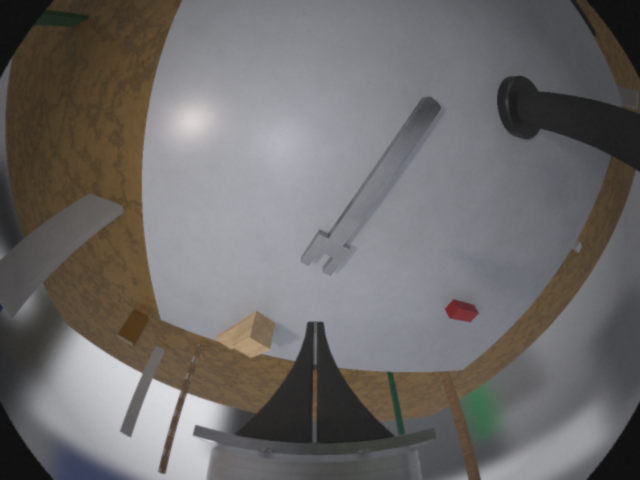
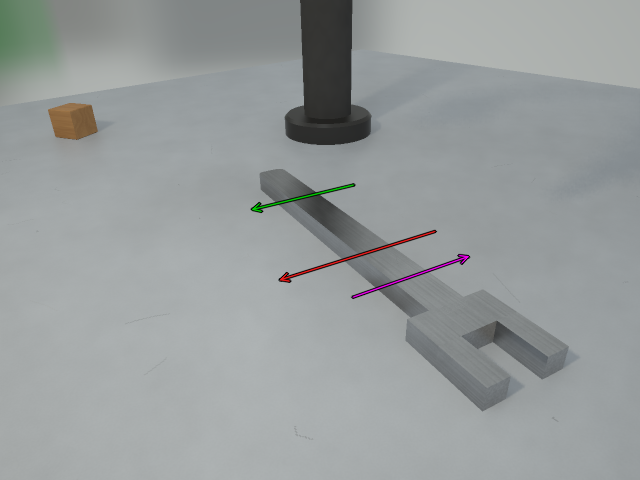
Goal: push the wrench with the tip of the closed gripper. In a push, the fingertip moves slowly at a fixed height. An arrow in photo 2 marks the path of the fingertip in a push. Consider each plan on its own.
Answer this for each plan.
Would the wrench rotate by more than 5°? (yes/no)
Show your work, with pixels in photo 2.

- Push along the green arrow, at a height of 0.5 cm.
Center of mass: (367, 253)
Path: (353, 184) to (252, 209)
Looking along the push, its line passes 9.4 cm right of the center of mass.
Pushing on the right turns it counterclockwise.
Answer: yes

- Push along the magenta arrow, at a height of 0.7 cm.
Center of mass: (367, 253)
Path: (352, 297) to (467, 256)
Looking along the push, its line passes 3.3 cm right of the center of mass.
Pushing on the right turns it counterclockwise.
Answer: yes
